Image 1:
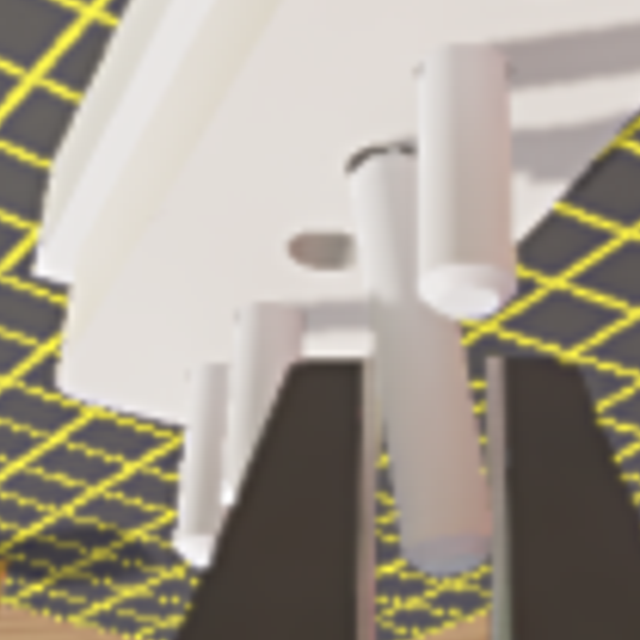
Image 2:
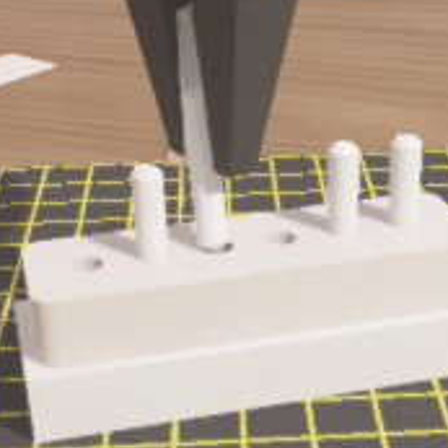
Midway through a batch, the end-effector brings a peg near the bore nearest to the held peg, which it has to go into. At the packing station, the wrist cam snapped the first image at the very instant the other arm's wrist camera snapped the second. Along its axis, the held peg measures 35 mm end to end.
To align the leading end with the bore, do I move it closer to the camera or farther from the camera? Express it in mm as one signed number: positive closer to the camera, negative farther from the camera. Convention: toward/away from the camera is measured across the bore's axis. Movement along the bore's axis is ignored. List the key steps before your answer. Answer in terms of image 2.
Image 2: leading end at (213, 246), bore at (217, 246)
Image 1: leading end at (389, 166), bore at (389, 169)
Let g be the gap along the axis, d the offset away from image 2's camera, and s the offset to the right in image 2
s ≈ -0.9 mm
In image 2 it looks 0.2 mm out along the axis: 0.9 g + 0.43 d = 0.2
In image 1 it looks 0.0 mm across the axis (right is positive): 0.83 d - 0.55 s = 0.0
Solving: g = 0.5 mm, d = -0.6 mm
So: -0.6
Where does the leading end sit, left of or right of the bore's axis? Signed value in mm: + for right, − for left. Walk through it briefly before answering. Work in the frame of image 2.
Leading end at (213, 246), bore at (217, 246)
Gap along the axis ≈ 0.5 mm
Pushed straight in, it lands at (213, 248)
Its miss has a component of 4.1 px left
Scale that way ≈ 4.42 px/mm
Offset = 4.1 / 4.42 = 0.9 mm
So: -0.9
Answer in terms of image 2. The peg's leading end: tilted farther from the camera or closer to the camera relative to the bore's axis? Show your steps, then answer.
Leading end at (213, 246)
30 mm back along its center line: (199, 114)
If it were straight, that would be at (206, 118)
The difference has a component of 6.4 px farther from the camera
At about 1.57 px/mm, that's 6.4 / 1.57 = 4.1 mm
Its rear end leans asin(4.1 / 30) = 8° that way, so its leading end points closer to the camera
So: closer
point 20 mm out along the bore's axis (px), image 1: (385, 378)
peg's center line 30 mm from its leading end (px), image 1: (441, 497)
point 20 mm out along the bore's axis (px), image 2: (213, 163)
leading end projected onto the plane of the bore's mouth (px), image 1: (389, 161)
